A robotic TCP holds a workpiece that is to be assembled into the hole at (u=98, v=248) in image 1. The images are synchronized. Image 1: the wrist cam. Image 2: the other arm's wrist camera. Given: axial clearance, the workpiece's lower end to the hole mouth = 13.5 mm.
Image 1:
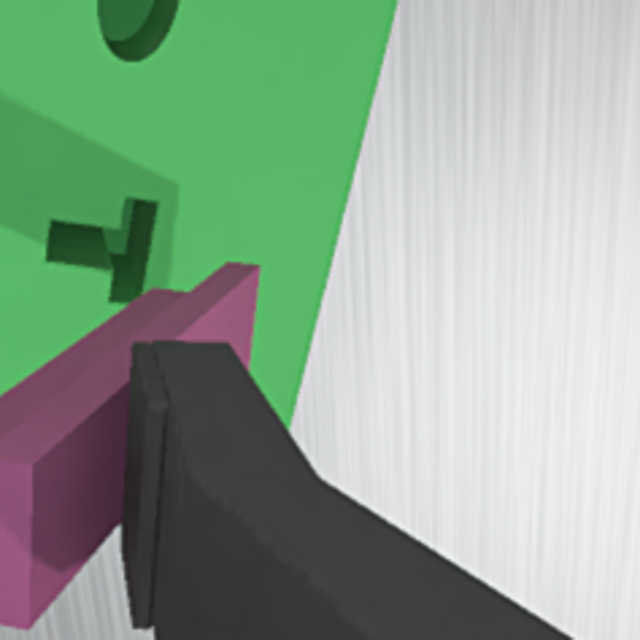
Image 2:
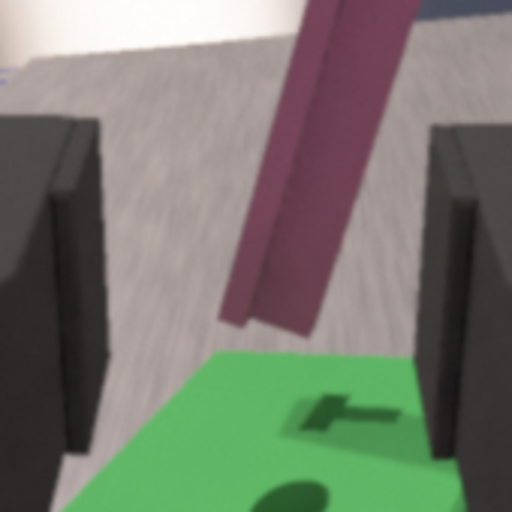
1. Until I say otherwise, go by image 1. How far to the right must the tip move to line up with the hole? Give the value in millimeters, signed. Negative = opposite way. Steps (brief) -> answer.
Tip at [202, 313], hole at [98, 248]
Gap along the axis ≈ 13.5 mm
Pushed straight in, it lands at [190, 286]
Its miss has a component of 93.0 px to the right
Scale that way ≈ 7.35 px/mm
Offset = 93.0 / 7.35 = 12.7 mm
Answer: -12.7

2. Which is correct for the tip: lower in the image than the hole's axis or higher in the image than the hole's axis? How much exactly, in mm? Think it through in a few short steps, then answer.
Tip at [202, 313], hole at [98, 248]
Gap along the axis ≈ 13.5 mm
Pushed straight in, it lands at [190, 286]
Its miss has a component of 38.2 px toward the bottom of the picture
Scale that way ≈ 7.49 px/mm
Offset = 38.2 / 7.49 = 5.1 mm
Answer: 5.1 mm lower

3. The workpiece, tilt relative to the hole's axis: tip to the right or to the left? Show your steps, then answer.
Tip at [202, 313]
50 mm back along its center line: [68, 430]
If it were straight, that would be at [268, 463]
The difference has a component of 197.2 px to the left
At about 10.64 px/mm, that's 197.2 / 10.64 = 18.5 mm
Its back end leans asin(18.5 / 50) = 22° that way, so its tip points to the right
Answer: Right

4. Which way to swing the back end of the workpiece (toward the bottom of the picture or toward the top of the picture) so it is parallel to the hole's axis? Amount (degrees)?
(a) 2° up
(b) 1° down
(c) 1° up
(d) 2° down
d

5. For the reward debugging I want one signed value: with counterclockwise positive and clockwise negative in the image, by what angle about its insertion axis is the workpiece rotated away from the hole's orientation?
7°
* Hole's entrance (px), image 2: [354, 412]
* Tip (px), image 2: [269, 317]
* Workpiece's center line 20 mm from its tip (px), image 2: [306, 196]
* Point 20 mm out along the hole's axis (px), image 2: [344, 285]
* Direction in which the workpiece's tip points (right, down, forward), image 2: [-0.28, 0.81, 0.51]
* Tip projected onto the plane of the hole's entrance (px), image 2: [278, 400]

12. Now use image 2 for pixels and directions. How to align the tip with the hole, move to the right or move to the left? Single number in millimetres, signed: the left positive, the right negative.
-11.4

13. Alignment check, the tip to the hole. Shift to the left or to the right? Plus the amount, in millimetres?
11.4 mm right
